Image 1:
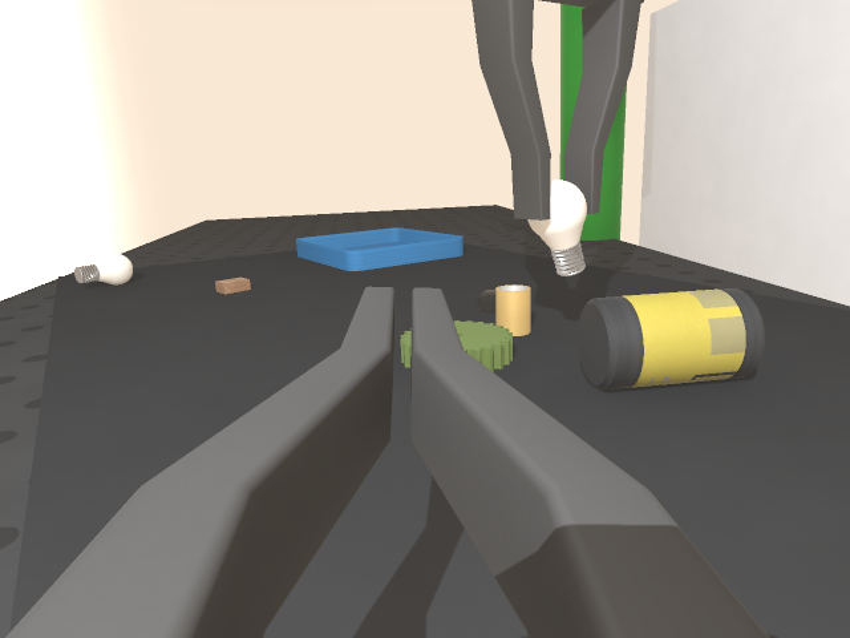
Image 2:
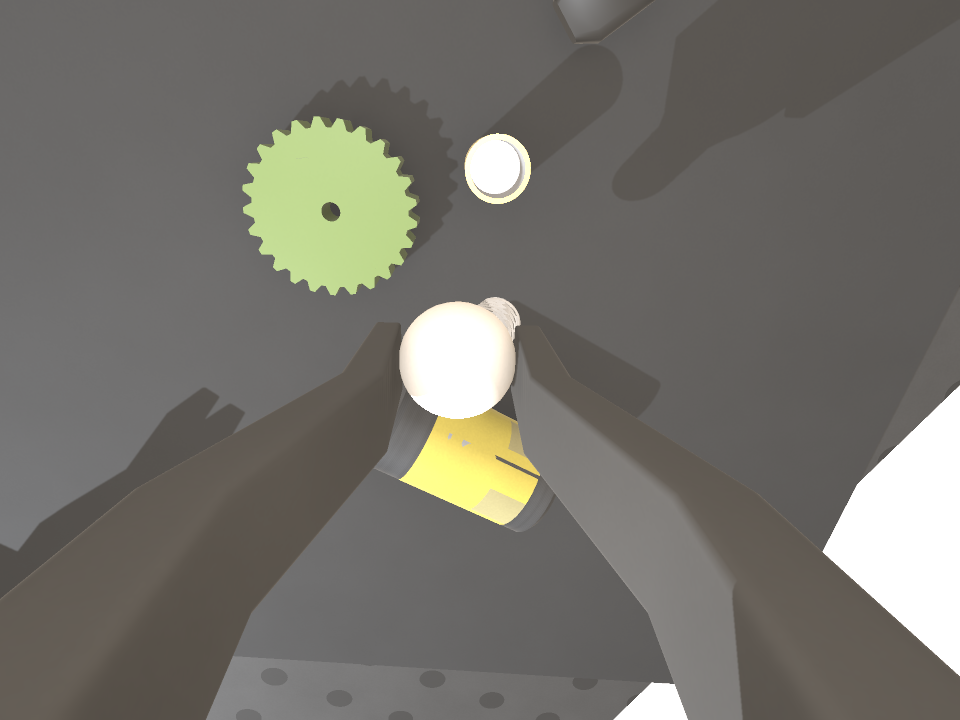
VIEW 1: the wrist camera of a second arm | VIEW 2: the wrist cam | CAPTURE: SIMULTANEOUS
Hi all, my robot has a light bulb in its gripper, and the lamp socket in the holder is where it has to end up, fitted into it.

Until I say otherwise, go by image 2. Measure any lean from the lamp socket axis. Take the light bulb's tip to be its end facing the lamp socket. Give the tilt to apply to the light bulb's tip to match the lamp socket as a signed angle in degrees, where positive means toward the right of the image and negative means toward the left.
-21.2°

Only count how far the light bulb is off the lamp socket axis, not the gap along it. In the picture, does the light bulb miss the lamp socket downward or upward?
It misses downward in the picture.

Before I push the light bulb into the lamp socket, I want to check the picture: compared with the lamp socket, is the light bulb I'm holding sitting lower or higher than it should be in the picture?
lower
